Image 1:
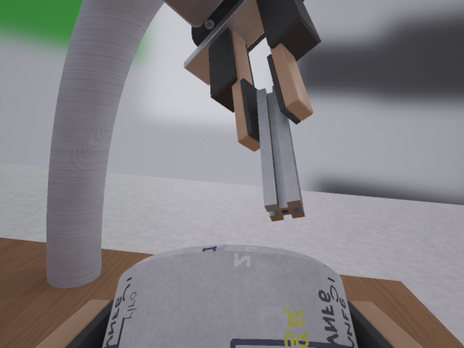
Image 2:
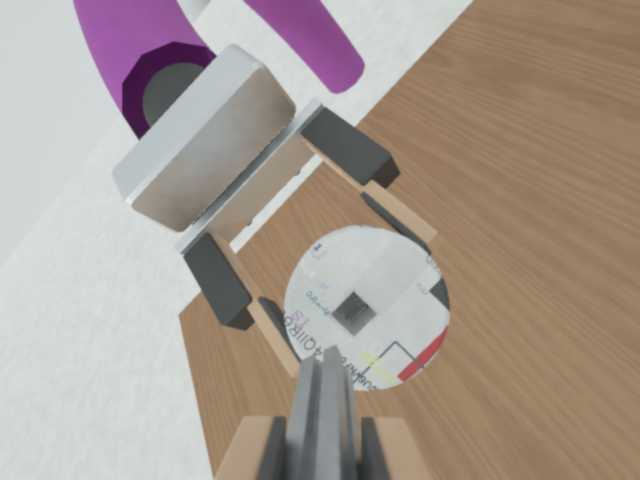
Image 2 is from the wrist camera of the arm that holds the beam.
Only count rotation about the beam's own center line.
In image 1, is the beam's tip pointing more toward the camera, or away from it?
toward

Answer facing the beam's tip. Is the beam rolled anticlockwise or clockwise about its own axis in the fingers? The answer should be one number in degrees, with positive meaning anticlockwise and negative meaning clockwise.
-26

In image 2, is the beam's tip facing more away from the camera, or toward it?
away

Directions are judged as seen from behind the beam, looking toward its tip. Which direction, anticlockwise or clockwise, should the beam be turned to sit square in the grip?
clockwise
